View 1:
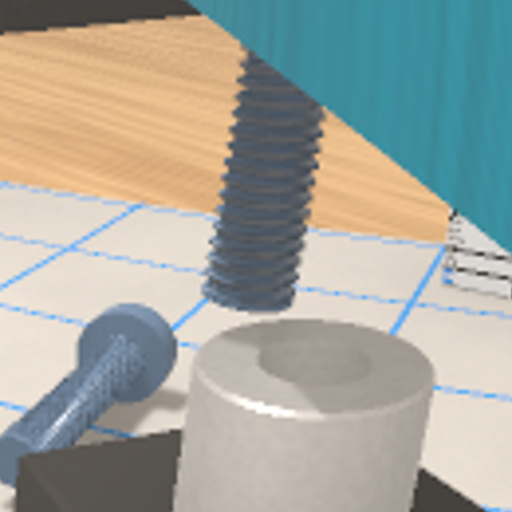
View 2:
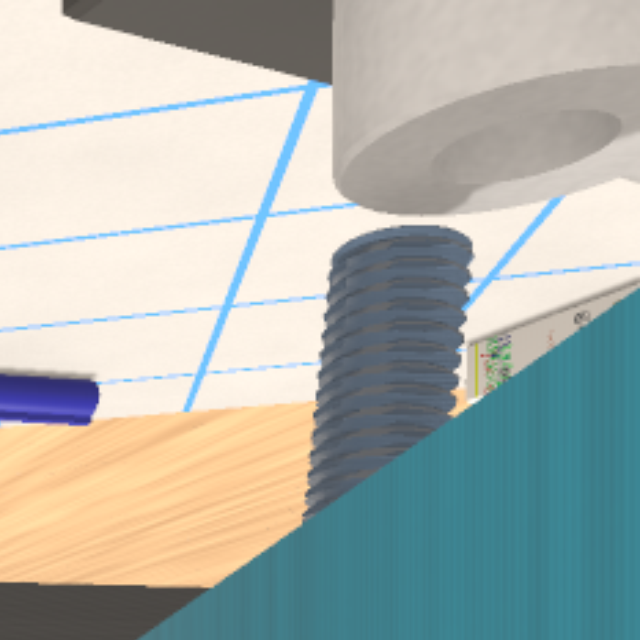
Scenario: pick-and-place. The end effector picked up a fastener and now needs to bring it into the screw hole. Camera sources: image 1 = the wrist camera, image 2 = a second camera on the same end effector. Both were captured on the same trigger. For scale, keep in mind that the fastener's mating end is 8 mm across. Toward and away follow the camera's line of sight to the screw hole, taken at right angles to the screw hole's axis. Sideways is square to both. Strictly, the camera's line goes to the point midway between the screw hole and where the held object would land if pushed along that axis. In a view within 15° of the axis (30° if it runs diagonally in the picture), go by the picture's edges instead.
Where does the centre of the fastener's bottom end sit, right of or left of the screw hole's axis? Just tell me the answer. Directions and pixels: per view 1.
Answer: left
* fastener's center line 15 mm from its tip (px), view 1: x=279, y=115
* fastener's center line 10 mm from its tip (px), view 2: x=383, y=407
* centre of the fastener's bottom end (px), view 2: x=401, y=250
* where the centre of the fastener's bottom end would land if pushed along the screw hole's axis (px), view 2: x=401, y=212
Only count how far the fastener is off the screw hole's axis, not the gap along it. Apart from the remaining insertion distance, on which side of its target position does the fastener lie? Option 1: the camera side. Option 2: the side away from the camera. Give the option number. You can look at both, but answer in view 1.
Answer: 2
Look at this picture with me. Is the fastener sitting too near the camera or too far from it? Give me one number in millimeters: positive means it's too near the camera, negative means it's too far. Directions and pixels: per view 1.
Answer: -6 mm
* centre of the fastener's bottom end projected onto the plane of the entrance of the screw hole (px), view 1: x=243, y=327
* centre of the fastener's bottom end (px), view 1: x=246, y=299
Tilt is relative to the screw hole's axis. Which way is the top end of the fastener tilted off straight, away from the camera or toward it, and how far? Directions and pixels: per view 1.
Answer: Away from the camera, 5 degrees
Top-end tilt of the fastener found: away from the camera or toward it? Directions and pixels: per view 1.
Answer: The top end is tilted 5° away from the camera.
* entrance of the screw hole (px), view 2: x=522, y=148
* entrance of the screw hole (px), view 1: x=315, y=362
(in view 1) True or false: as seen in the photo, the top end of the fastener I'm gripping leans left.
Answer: False
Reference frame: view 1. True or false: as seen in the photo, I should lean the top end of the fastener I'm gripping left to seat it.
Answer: True
